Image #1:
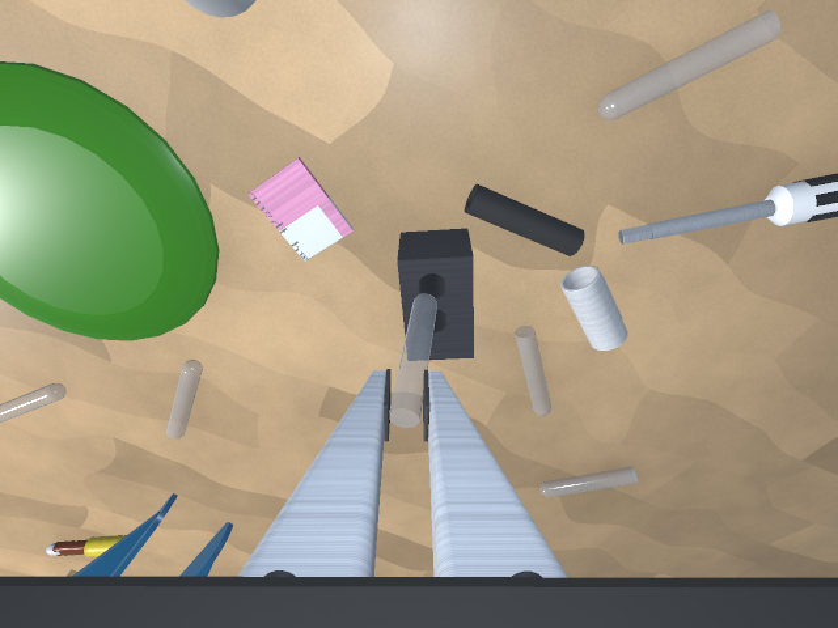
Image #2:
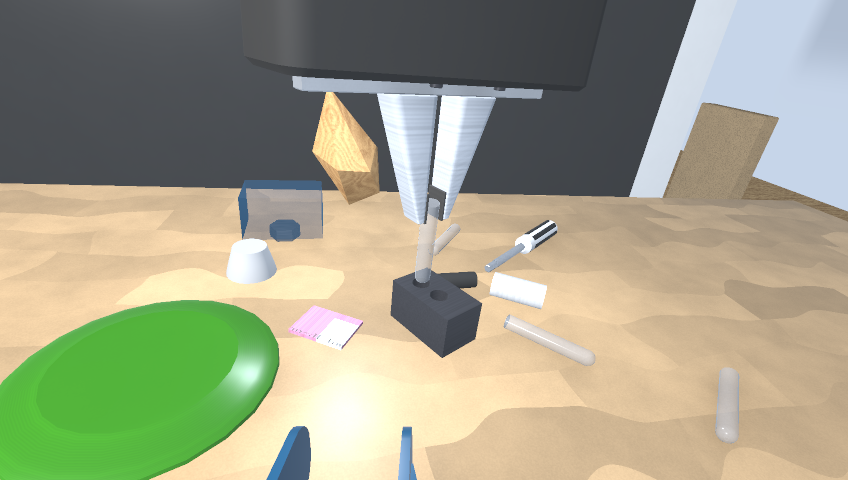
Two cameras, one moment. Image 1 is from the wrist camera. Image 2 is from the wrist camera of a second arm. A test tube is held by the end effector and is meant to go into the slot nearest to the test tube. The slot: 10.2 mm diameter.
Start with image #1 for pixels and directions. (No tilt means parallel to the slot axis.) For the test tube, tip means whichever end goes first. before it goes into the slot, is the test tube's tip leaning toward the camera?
yes
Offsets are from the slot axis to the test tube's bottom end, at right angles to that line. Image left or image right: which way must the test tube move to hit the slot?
Image right
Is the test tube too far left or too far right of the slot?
left
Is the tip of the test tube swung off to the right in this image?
Yes.
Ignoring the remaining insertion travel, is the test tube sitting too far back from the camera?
Yes.
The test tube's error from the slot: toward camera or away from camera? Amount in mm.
Away from camera, 3 mm.
